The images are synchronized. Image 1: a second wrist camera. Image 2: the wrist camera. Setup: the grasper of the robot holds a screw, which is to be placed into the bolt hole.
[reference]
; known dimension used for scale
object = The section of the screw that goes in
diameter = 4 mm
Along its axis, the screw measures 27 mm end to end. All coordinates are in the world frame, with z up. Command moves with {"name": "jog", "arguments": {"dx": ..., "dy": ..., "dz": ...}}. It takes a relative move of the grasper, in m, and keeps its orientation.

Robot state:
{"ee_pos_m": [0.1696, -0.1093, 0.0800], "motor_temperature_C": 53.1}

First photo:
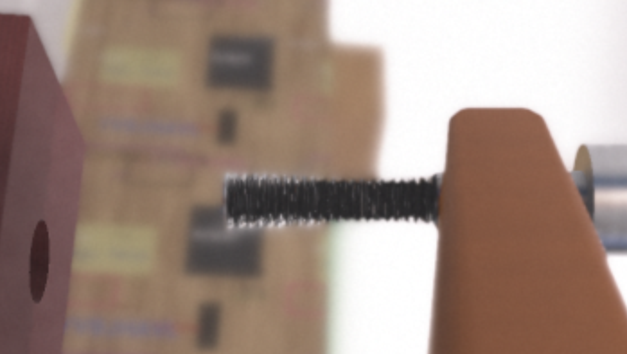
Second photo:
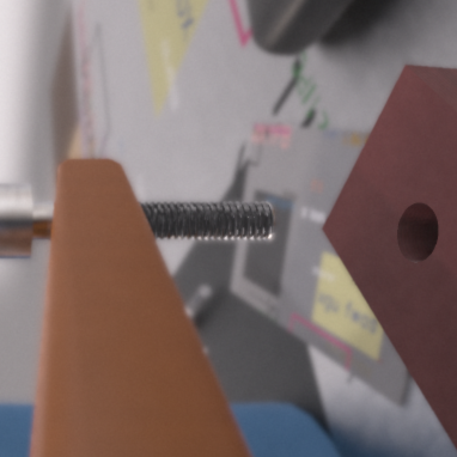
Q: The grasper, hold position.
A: {"name": "jog", "arguments": {"dx": 0.0000, "dy": 0.0000, "dz": 0.0000}}

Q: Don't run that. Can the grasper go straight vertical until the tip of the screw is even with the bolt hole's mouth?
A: {"name": "jog", "arguments": {"dx": 0.0000, "dy": 0.0000, "dz": -0.0120}}
